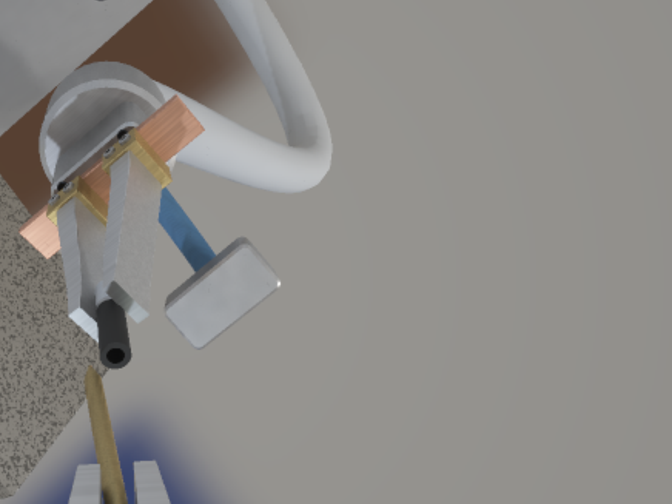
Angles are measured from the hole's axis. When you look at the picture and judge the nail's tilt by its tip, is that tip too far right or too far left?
The tip is too far left.

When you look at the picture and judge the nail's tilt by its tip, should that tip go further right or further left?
The tip should go further right.

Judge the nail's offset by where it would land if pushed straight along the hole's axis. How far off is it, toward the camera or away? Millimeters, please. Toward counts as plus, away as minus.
-2.1 mm

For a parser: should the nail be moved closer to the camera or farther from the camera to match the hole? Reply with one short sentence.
It should be moved closer to the camera.

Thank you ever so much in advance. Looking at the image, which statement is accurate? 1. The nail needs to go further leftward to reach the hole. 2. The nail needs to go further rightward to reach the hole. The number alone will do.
2

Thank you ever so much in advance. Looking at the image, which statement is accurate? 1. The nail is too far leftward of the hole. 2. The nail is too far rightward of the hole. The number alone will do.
1
